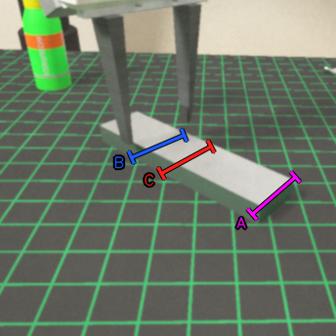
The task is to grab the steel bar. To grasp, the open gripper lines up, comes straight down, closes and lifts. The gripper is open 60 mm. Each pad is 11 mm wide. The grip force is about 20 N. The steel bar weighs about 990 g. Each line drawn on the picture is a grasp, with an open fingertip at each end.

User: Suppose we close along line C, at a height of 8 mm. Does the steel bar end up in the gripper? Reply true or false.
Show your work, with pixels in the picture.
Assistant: Open fingertips: [161, 173] and [211, 146]
Way in: clear.
The fingers overlap it by 9 mm from their tips.
Width at the pads: 42 mm
Once gripped, the pads press on it head-on.
Weight: about 990 g
Center of mass: [187, 158], 0 mm horizontally from the middle of where it's gripped
The pads can hold that.
Answer: true
